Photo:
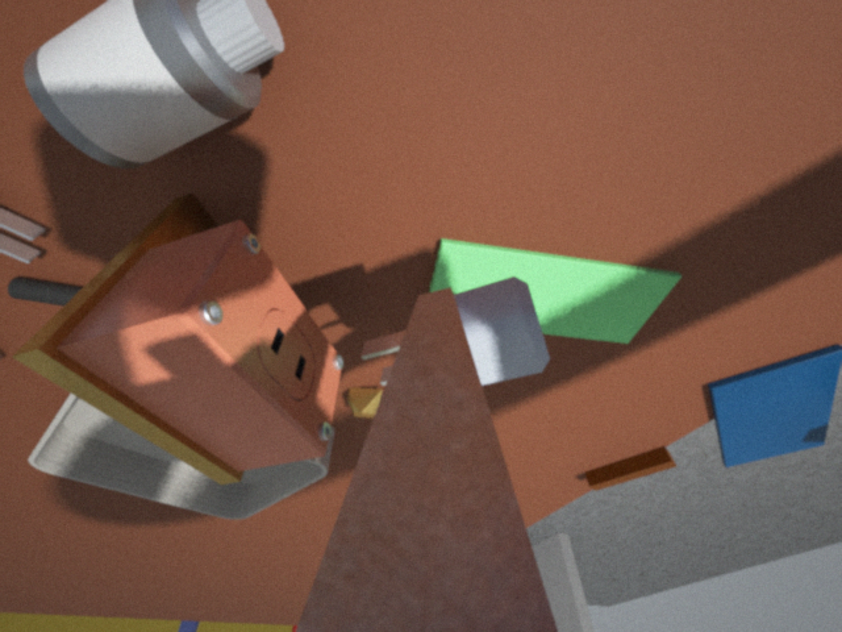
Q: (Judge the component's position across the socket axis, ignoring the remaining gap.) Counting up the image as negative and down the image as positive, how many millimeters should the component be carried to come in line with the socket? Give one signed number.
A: -8.6 mm
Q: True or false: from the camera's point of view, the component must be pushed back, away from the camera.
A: False
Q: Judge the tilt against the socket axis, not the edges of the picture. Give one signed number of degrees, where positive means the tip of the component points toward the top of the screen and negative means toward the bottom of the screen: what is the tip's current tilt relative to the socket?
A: -2
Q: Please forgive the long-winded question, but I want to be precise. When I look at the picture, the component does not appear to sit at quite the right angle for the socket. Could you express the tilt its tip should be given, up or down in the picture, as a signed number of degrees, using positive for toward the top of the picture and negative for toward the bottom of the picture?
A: +2°
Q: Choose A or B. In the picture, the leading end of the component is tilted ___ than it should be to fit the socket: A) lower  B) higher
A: A
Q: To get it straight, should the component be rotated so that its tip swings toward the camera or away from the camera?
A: Toward the camera
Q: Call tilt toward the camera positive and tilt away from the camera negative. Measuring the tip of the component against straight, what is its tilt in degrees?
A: -6°
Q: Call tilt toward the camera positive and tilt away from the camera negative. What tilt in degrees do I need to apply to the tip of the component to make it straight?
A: +6°
